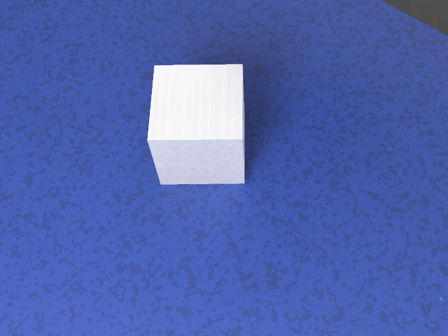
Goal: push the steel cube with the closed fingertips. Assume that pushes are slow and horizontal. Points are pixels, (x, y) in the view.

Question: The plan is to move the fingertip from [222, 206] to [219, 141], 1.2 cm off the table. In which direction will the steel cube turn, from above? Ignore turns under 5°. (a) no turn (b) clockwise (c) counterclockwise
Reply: c
